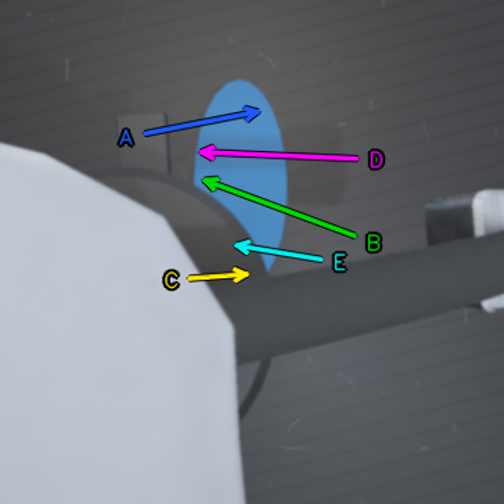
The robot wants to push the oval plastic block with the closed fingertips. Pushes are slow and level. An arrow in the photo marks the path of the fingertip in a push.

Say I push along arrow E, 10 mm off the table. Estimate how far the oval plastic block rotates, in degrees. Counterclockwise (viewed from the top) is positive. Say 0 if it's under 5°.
-22
